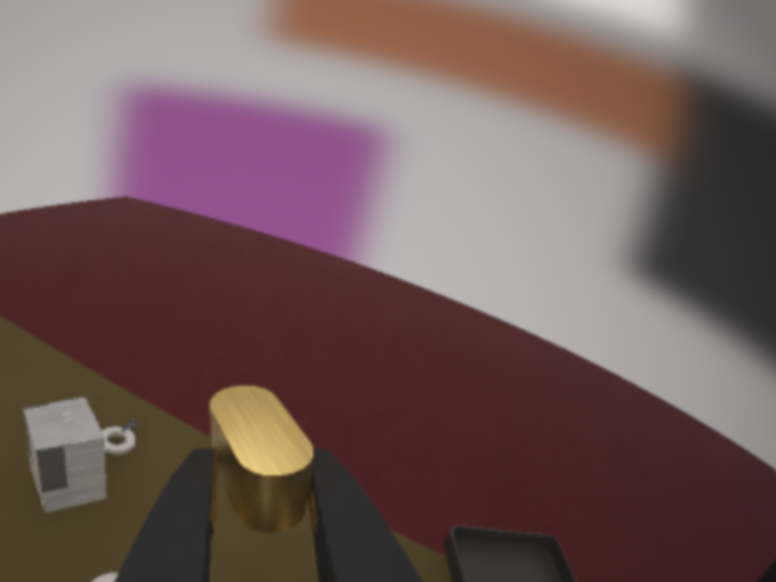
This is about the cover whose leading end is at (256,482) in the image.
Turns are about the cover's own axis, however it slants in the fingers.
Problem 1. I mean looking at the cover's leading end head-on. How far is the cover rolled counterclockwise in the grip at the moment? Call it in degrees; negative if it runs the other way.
-19

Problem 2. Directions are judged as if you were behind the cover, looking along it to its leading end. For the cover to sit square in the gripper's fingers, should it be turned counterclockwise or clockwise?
clockwise
